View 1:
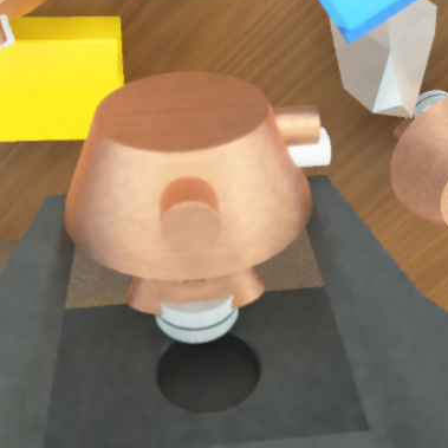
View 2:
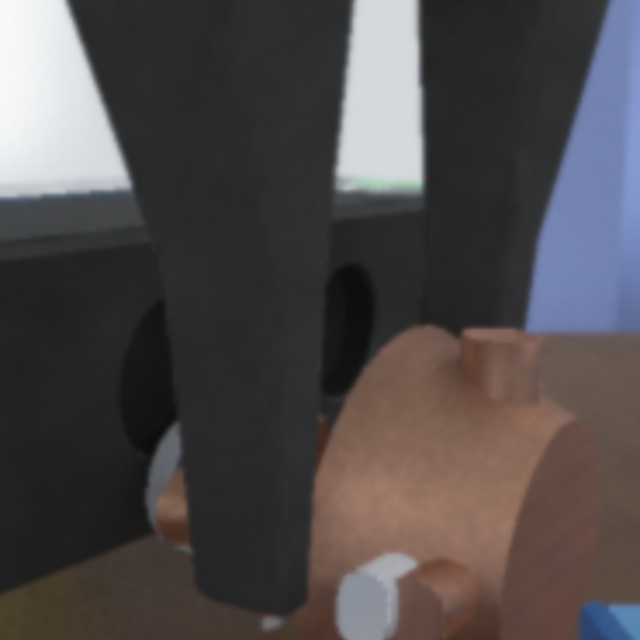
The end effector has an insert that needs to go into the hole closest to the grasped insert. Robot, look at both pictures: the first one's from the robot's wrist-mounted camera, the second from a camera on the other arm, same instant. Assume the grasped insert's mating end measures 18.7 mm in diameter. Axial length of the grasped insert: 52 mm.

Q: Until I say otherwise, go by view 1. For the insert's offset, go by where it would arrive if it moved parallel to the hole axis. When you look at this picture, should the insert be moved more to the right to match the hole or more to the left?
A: right
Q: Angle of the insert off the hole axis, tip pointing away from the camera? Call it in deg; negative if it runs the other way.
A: 0
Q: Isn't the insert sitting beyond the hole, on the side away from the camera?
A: Yes
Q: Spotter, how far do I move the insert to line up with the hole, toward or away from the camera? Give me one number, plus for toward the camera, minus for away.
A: +14 mm
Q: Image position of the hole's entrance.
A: (207, 366)
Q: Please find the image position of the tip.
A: (196, 312)
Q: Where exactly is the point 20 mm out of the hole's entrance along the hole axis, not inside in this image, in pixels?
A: (202, 295)
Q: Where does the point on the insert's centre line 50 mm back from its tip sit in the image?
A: (182, 116)
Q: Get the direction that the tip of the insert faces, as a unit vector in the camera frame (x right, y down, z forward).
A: [0.05, 0.86, 0.51]
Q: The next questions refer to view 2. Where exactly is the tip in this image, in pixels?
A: (187, 479)
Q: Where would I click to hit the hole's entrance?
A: (172, 378)
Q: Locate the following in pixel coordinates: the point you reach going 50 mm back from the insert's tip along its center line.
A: (539, 555)
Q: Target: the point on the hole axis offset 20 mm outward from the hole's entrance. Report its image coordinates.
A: (303, 401)
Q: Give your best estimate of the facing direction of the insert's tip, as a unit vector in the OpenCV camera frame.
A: [-0.82, -0.11, 0.56]
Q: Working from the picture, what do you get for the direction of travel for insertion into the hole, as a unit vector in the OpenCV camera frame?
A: [-0.83, -0.11, 0.55]
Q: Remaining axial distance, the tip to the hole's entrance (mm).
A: 2 mm
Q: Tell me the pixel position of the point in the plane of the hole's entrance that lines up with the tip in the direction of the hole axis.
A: (176, 477)
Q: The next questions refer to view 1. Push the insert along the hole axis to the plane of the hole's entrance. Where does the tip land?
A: (197, 318)
